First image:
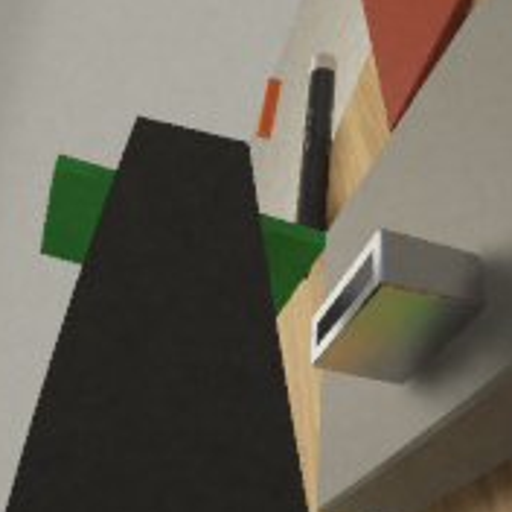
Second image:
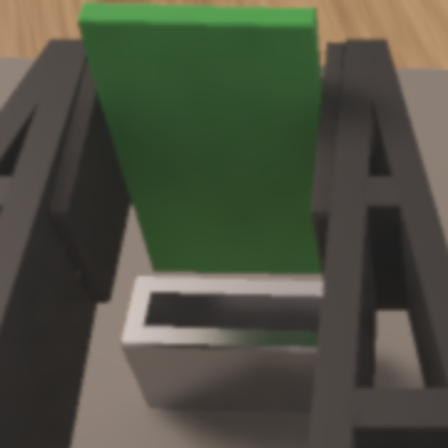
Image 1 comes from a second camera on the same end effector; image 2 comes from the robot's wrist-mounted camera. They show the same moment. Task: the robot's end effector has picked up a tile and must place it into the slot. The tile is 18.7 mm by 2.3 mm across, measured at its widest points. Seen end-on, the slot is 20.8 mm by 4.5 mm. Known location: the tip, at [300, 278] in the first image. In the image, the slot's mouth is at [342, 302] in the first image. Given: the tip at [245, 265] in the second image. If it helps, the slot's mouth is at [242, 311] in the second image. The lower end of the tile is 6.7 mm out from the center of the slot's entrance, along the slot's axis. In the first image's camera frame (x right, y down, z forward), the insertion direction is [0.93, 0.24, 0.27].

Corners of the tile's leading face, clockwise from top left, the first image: [327, 232], [326, 246], [277, 318], [278, 305]
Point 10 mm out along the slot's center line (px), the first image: [274, 286]
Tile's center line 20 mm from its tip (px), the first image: [159, 238]
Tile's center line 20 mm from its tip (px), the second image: [221, 140]
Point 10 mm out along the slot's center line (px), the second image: [229, 260]
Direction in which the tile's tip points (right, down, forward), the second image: [-0.03, 0.65, 0.76]
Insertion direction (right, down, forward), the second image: [-0.01, 0.62, 0.78]
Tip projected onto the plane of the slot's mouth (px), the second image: [253, 299]
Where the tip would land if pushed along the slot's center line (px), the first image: [345, 289]
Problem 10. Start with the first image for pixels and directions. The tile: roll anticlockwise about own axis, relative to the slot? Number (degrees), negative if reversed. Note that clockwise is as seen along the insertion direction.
1
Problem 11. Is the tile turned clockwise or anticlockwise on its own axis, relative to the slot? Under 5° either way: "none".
none
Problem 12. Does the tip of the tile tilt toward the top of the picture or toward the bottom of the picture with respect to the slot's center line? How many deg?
Down, 2°
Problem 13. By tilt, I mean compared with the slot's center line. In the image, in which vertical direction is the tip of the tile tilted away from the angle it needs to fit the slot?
Down
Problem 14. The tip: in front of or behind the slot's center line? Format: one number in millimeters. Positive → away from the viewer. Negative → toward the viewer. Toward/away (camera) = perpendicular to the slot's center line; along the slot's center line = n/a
0.1
